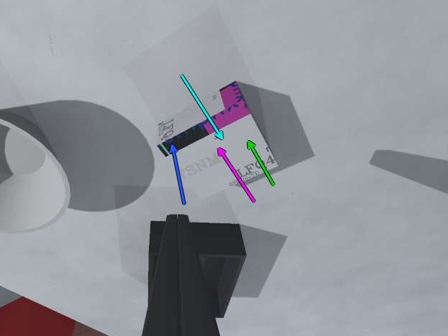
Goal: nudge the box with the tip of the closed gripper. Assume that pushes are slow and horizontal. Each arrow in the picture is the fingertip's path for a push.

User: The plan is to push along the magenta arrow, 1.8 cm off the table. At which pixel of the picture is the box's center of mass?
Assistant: (216, 144)

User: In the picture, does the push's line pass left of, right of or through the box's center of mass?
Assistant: Through it

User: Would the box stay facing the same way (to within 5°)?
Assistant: Yes.
